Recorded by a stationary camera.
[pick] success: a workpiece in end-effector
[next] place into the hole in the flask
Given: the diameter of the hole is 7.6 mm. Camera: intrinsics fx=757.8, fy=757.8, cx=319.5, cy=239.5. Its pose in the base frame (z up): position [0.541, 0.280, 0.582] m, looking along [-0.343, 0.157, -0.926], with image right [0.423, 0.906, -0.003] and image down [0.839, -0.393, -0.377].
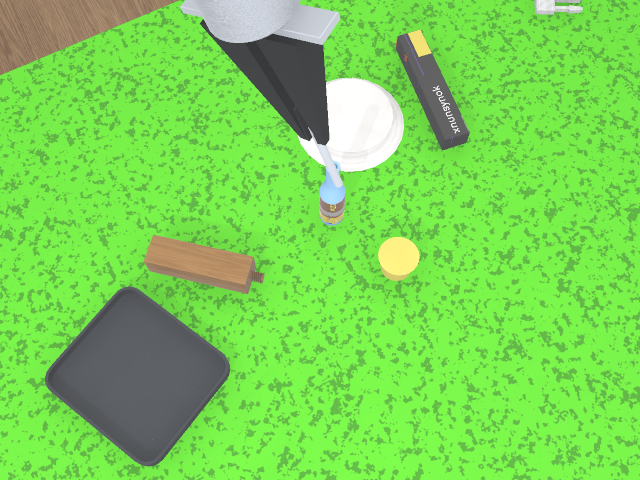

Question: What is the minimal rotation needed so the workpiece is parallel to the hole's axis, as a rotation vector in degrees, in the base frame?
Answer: [-11, 15, 0]
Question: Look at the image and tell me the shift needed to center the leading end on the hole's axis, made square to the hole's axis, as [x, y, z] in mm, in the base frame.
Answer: [-27.0, 8.2, 0.0]
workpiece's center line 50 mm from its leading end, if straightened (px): (340, 153)
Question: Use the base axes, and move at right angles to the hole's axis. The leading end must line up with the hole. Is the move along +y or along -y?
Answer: +y
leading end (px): (338, 184)
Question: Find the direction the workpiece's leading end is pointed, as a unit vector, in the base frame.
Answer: [0.26, 0.18, -0.95]
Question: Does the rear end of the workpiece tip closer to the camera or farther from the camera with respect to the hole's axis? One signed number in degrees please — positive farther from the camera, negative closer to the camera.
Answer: 9
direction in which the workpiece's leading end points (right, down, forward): [0.28, 0.51, 0.82]
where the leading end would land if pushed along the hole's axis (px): (338, 197)
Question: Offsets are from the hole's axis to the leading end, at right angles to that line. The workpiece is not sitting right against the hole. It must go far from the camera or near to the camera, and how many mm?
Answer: Far from the camera, by 28 mm.
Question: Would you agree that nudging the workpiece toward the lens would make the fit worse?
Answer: Yes
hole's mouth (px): (333, 166)
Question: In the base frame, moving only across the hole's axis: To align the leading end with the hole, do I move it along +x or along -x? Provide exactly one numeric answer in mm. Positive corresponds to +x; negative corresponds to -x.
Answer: -27
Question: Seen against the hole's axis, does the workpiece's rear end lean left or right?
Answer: left
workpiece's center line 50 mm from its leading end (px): (321, 145)
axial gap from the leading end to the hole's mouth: 24 mm
